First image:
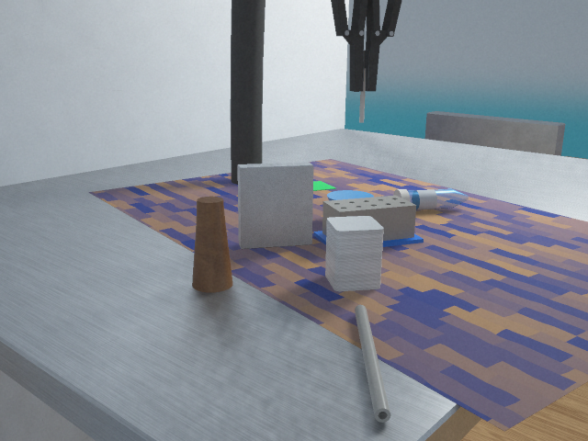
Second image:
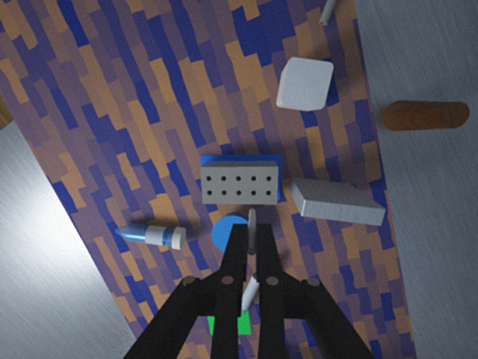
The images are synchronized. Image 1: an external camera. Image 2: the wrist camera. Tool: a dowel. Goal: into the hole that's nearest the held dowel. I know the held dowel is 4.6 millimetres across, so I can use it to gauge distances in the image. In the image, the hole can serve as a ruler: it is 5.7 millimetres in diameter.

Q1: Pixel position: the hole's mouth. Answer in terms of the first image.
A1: (358, 206)
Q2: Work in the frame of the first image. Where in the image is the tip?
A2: (361, 122)
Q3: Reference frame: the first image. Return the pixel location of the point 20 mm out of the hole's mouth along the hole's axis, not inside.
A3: (359, 187)
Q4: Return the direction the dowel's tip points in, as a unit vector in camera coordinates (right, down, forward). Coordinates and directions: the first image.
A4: [-0.01, 0.96, 0.29]
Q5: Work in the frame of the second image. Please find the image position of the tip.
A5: (252, 211)
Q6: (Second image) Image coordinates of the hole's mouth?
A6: (253, 178)
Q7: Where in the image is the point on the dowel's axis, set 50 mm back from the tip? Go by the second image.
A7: (251, 248)
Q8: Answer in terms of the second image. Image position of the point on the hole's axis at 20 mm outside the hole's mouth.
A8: (253, 183)
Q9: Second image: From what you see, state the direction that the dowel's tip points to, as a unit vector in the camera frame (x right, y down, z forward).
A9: [0.07, -0.26, 0.96]
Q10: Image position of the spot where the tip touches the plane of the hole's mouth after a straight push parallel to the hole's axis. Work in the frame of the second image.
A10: (253, 180)
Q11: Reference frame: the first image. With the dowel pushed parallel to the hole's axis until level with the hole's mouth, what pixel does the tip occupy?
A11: (358, 205)
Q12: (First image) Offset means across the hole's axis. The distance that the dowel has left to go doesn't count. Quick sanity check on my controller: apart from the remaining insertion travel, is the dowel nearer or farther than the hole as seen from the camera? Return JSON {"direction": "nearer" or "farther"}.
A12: {"direction": "farther"}
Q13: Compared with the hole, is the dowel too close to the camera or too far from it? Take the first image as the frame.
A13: Too far
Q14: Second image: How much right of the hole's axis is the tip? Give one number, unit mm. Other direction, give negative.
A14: -0.6
